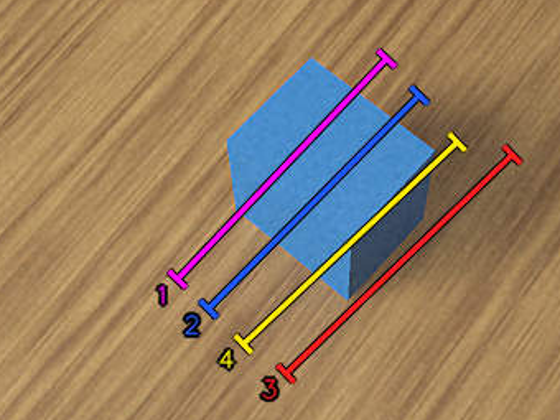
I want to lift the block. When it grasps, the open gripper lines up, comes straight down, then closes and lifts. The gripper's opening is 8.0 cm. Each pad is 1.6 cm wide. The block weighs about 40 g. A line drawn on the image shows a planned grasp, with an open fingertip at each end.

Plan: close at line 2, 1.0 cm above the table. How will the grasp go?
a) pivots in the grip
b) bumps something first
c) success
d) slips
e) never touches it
c
